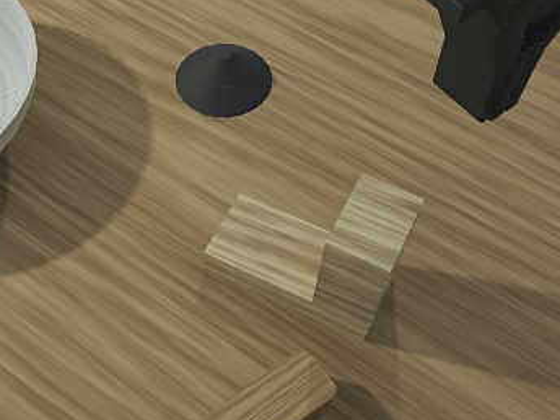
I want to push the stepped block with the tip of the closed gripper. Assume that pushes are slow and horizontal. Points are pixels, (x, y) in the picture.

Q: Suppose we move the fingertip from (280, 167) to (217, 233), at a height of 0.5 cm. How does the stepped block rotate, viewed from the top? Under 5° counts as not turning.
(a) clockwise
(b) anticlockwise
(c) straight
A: b
